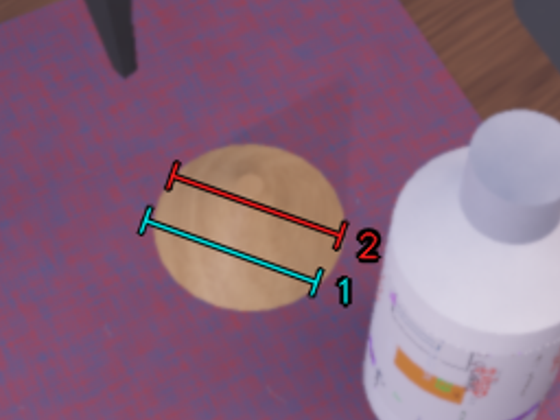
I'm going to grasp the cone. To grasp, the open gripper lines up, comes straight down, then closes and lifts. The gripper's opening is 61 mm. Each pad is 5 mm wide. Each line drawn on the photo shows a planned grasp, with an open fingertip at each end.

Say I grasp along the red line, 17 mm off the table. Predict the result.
It slips out of the fingers as they lift.
